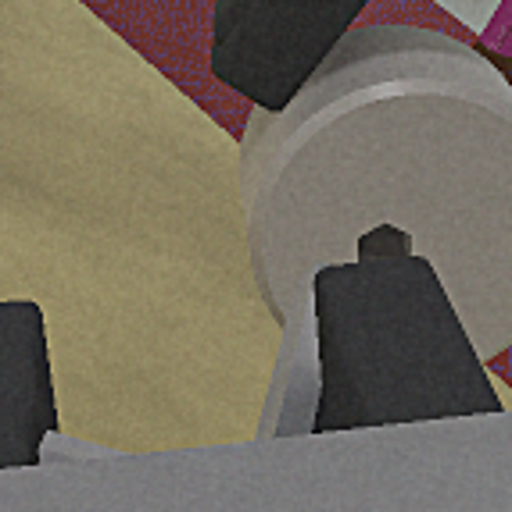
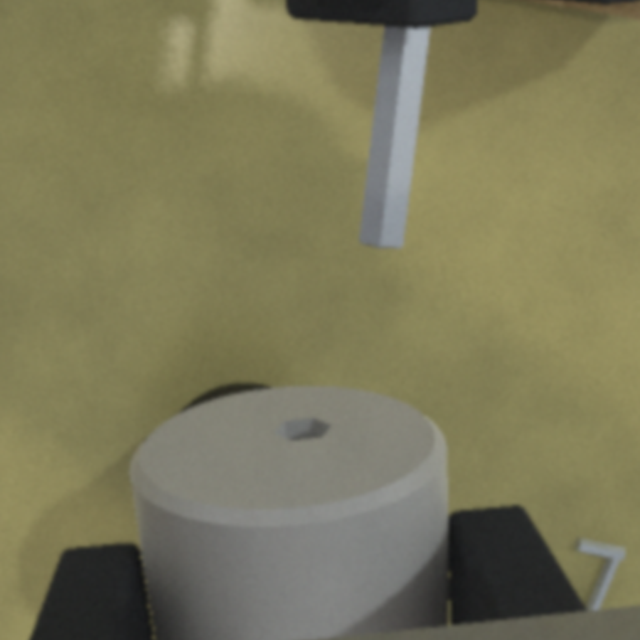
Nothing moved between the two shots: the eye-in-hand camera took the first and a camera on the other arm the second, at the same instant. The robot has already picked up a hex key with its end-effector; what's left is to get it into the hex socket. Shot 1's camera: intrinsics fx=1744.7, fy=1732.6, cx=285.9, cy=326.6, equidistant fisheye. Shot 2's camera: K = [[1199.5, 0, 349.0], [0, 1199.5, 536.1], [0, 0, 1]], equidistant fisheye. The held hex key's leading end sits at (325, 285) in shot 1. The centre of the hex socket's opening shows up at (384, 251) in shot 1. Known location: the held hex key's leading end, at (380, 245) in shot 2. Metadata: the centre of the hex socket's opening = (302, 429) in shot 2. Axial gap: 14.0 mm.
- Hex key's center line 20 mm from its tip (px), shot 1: (294, 419)
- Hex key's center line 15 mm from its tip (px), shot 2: (405, 41)
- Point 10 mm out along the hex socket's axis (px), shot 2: (293, 304)
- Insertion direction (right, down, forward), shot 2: [0.05, 0.88, 0.48]
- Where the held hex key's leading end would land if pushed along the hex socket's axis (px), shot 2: (388, 420)
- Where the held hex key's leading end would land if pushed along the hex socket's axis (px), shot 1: (307, 208)
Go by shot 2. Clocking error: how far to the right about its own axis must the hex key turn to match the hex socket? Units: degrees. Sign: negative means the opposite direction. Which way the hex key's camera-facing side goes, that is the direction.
-15
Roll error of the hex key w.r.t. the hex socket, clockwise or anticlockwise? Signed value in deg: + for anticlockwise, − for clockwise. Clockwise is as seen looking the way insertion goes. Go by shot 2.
15
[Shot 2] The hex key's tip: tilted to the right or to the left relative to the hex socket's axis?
Left
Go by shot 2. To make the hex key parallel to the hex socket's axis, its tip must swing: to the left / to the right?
Right
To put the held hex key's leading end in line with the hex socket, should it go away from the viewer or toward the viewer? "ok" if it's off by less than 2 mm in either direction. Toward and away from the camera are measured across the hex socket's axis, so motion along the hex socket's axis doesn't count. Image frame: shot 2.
ok
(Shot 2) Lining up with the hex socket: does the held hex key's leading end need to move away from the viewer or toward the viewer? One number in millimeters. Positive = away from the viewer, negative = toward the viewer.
-1
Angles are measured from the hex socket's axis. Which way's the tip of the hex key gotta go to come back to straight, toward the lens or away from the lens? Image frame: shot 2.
Away
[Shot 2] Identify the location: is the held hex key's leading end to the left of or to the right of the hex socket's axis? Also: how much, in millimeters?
Right, 7 mm
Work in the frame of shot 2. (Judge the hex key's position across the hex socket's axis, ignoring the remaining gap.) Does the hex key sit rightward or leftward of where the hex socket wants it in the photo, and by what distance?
Rightward, 7 mm
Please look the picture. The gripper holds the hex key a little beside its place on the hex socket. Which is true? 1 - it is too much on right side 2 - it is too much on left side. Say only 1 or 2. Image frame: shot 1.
2
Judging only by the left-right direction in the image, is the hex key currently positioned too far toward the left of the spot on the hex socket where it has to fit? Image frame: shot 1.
Yes
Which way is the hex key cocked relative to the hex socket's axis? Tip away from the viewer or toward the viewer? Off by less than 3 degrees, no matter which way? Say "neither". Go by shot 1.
Away
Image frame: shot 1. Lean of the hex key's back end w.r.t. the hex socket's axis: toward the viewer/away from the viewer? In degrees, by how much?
Toward, 5 degrees
